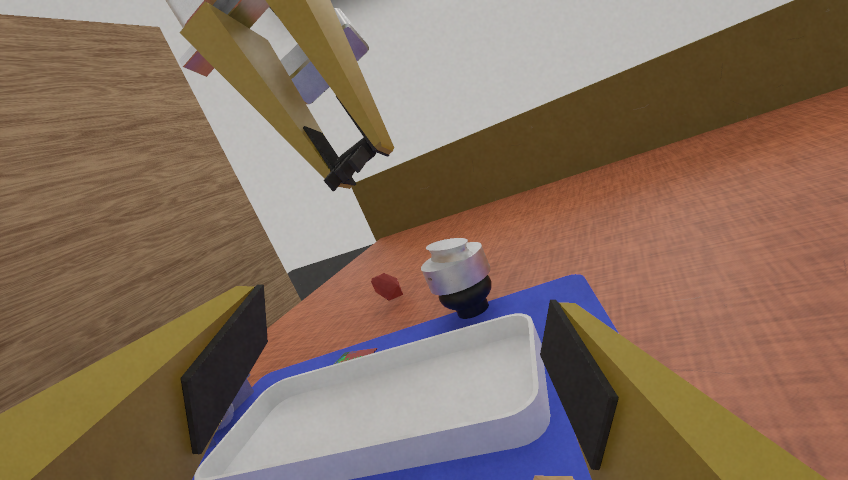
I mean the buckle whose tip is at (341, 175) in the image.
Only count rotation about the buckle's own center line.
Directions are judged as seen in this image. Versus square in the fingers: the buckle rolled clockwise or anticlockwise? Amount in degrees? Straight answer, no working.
4 degrees clockwise
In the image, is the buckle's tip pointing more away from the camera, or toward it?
Toward
